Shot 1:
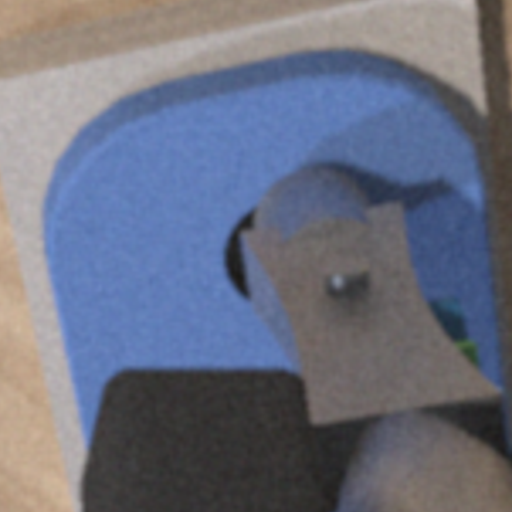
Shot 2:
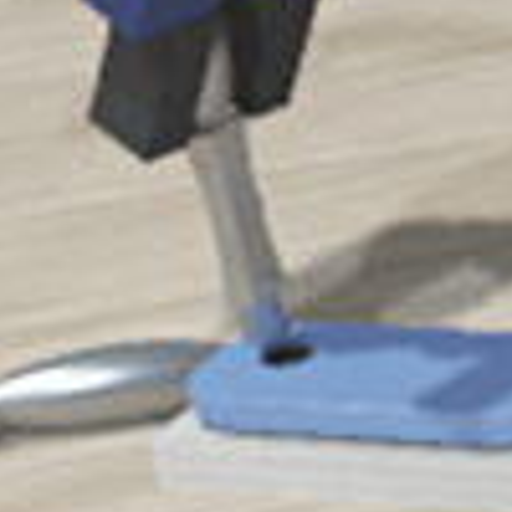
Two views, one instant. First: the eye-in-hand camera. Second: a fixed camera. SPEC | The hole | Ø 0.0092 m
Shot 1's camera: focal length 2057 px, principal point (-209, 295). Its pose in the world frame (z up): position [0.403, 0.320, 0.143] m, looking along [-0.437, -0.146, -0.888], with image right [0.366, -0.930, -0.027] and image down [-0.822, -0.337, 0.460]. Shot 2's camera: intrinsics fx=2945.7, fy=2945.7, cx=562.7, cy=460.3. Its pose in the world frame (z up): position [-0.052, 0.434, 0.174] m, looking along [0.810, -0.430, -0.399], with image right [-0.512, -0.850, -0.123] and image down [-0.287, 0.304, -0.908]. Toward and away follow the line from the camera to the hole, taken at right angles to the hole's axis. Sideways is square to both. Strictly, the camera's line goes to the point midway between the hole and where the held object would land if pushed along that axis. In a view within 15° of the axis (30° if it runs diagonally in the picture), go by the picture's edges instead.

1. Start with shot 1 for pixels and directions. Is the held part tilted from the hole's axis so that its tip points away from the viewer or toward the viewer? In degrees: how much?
4.5° away

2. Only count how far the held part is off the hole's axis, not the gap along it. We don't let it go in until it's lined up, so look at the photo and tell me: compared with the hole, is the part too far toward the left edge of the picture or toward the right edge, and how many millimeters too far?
Toward the right edge, 3 mm

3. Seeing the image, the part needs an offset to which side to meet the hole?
The left

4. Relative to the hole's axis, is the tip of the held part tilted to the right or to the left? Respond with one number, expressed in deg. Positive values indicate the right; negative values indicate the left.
1.2

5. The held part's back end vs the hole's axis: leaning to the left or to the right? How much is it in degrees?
1.2° left

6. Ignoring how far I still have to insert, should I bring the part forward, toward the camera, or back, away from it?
I should bring it back.

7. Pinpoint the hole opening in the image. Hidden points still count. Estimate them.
(287, 253)

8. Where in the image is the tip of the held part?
(311, 219)

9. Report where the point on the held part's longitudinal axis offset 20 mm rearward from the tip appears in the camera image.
(359, 339)

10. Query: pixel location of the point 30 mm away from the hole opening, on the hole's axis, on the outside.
(380, 474)

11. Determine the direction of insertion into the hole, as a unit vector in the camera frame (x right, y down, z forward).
[0.03, -0.46, 0.89]

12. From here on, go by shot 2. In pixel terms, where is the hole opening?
(287, 356)

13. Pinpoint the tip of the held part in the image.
(268, 333)

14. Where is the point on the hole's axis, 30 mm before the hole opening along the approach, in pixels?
(256, 177)

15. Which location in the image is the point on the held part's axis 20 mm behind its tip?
(236, 217)

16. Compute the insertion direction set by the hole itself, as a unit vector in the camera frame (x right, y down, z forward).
[0.12, 0.91, 0.40]

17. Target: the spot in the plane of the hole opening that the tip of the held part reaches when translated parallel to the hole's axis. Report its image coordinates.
(271, 351)

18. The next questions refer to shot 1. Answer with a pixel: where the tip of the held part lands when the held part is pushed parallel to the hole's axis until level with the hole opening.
(303, 201)

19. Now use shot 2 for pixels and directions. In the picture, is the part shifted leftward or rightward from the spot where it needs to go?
It's shifted leftward.
